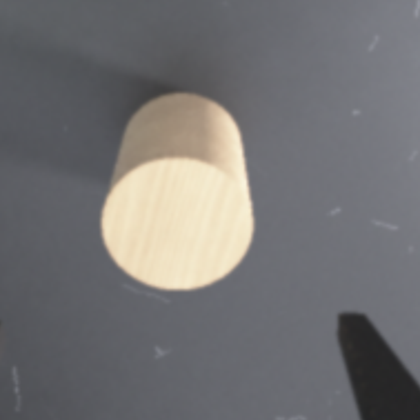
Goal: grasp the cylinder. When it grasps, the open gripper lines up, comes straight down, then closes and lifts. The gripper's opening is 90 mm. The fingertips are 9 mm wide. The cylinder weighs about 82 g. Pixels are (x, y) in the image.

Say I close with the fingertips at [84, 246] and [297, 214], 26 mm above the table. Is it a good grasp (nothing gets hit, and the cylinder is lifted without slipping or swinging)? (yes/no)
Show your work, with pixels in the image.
Way in: clear.
The fingers overlap it by 39 mm from their tips.
They meet a corner or a slope.
That's too steep for friction to hold.
Answer: no
